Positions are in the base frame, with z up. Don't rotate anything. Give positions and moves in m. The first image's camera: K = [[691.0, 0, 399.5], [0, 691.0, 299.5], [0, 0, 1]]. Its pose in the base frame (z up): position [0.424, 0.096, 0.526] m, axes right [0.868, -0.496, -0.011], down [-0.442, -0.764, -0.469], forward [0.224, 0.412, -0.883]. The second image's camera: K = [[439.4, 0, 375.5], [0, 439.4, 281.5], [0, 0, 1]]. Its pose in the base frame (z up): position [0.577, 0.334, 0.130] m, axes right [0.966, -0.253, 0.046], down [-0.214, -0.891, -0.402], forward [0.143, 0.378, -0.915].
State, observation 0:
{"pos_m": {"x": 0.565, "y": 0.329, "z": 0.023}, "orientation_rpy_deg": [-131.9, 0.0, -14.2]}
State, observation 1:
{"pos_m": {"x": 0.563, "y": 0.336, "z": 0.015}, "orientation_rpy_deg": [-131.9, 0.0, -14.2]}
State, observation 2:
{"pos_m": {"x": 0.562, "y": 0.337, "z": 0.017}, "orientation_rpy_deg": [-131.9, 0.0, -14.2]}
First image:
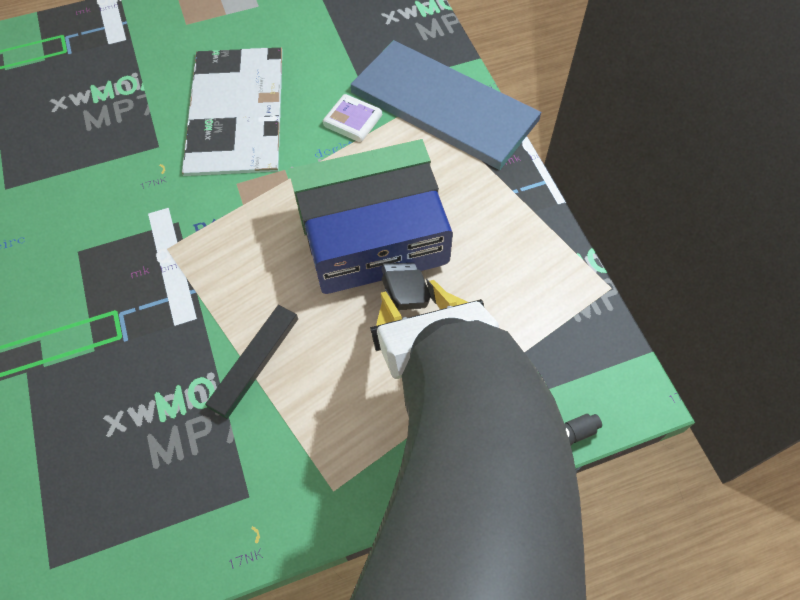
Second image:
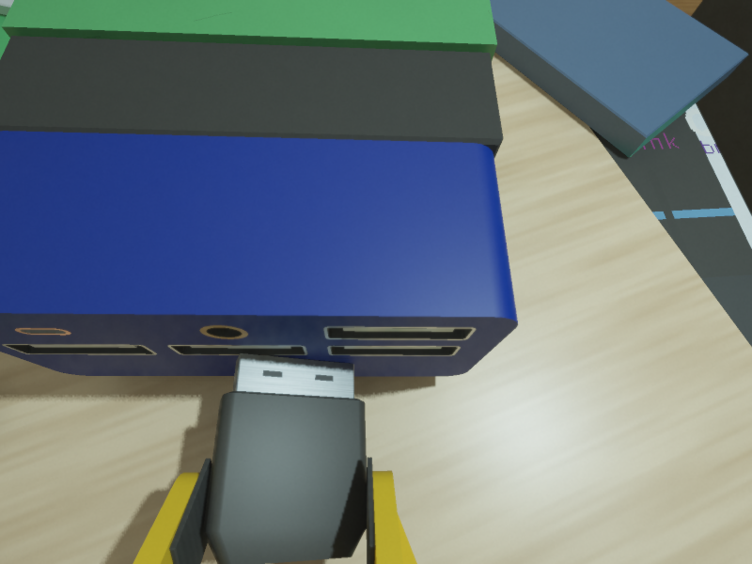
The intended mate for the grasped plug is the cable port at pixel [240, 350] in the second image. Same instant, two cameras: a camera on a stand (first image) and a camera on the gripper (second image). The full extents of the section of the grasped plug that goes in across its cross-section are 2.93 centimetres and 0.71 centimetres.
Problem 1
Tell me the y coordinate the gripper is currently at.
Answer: 0.337 m
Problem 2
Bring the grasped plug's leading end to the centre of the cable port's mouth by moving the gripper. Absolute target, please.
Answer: {"x": 0.550, "y": 0.340, "z": 0.027}
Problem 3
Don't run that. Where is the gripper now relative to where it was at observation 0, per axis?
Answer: {"x": -0.003, "y": 0.008, "z": -0.006}
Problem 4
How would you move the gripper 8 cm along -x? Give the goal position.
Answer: {"x": 0.482, "y": 0.337, "z": 0.017}
